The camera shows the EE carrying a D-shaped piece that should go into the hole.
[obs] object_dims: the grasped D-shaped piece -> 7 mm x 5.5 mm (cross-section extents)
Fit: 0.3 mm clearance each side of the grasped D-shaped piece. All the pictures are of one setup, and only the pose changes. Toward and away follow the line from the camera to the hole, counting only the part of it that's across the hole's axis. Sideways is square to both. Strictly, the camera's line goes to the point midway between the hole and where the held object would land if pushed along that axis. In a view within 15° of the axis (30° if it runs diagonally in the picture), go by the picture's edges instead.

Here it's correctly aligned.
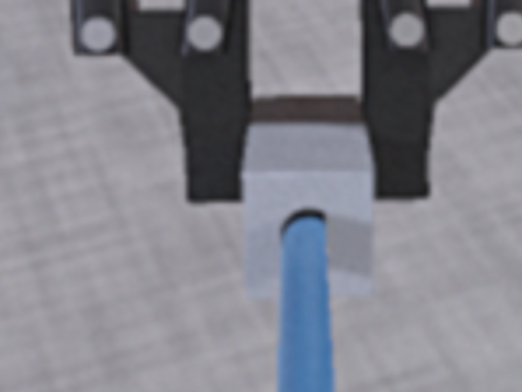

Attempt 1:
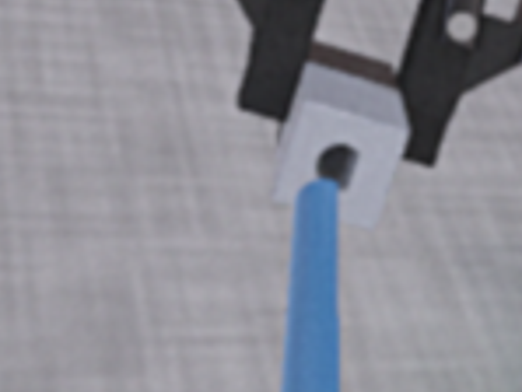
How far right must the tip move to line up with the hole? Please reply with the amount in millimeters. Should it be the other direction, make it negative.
+2.7
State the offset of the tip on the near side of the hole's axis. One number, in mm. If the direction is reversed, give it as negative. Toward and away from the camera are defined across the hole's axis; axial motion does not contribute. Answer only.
+7.0
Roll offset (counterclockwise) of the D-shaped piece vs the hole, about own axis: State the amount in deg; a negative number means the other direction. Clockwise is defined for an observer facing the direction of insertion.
+18.1
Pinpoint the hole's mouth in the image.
x=340, y=167
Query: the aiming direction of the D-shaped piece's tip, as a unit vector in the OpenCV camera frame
[0.00, -0.18, 0.98]

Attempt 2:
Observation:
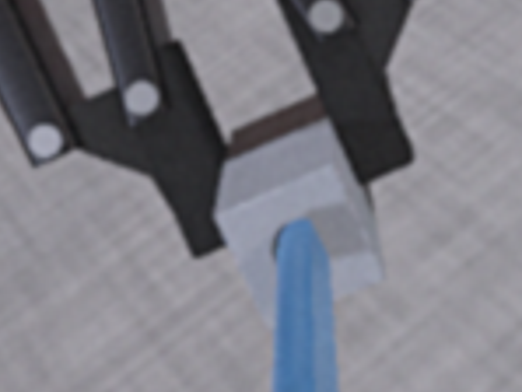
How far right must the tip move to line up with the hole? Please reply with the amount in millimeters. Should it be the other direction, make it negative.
-0.6
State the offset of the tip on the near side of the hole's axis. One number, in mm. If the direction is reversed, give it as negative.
+1.5
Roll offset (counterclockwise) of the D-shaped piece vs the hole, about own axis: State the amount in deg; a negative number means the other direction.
+1.8
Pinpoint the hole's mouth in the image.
x=301, y=248
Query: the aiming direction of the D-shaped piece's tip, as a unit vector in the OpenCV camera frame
[-0.02, -0.09, 1.00]

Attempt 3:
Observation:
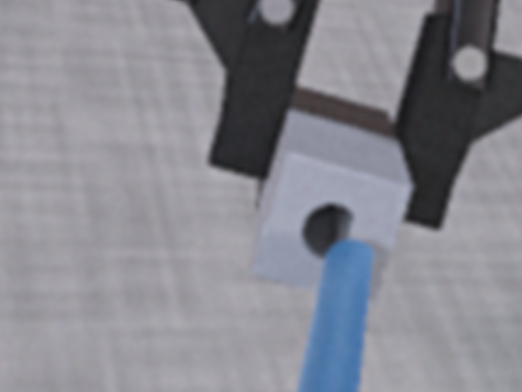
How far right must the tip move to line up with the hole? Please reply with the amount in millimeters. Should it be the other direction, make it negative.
-2.1
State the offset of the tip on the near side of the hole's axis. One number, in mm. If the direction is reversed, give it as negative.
-3.7
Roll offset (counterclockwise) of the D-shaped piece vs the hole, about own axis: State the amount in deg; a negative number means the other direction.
-0.5
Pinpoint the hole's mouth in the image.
x=331, y=232
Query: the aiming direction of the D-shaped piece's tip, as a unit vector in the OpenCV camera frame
[0.06, -0.04, 1.00]

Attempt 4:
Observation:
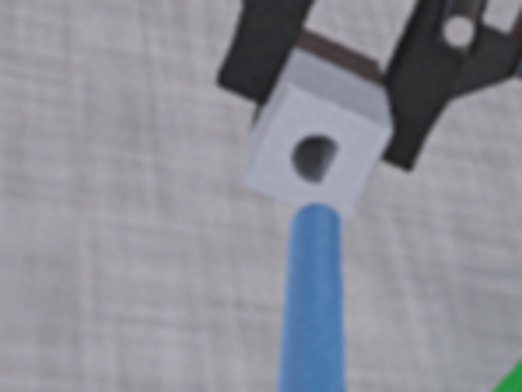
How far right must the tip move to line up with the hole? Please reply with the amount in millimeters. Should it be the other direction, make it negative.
-0.1
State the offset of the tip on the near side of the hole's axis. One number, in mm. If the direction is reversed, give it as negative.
0.0
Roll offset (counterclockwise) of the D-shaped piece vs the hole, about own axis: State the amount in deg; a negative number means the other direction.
0.0
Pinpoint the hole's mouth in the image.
x=316, y=158
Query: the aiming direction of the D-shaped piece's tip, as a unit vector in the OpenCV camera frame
[0.00, -0.12, 0.99]

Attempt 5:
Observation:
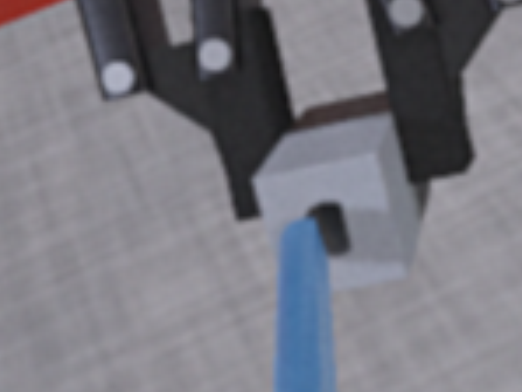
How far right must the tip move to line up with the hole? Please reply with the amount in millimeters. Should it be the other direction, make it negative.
+1.8
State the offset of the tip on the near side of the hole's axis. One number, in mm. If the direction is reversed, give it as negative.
-1.5
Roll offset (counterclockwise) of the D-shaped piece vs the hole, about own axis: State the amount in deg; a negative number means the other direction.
+3.5
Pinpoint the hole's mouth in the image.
x=330, y=229
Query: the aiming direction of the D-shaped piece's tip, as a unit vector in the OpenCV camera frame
[-0.02, -0.09, 1.00]

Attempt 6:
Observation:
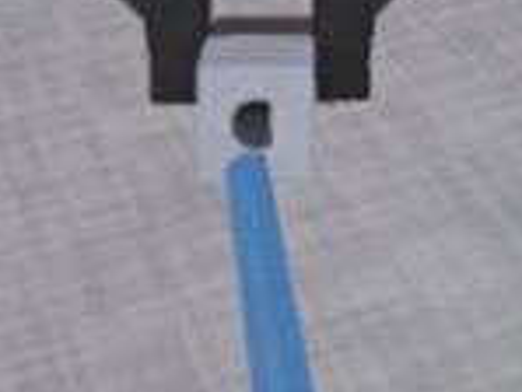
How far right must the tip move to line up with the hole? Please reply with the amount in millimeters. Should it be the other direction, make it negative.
-0.2
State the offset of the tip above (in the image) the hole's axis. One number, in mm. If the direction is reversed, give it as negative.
-0.1
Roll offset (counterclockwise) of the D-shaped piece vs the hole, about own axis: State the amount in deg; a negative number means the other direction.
+3.6
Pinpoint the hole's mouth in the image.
x=256, y=124
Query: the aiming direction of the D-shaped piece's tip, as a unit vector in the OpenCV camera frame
[-0.13, -0.24, 0.96]

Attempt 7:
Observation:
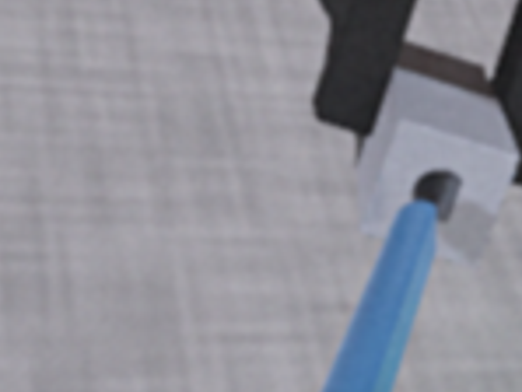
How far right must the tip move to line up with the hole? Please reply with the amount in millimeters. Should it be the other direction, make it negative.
+3.2
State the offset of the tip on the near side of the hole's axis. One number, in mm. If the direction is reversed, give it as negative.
+0.7
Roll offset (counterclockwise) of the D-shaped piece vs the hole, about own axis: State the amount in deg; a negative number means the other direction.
+19.0
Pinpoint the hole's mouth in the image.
x=439, y=196
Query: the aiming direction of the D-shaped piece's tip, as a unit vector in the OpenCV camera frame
[0.20, -0.13, 0.97]
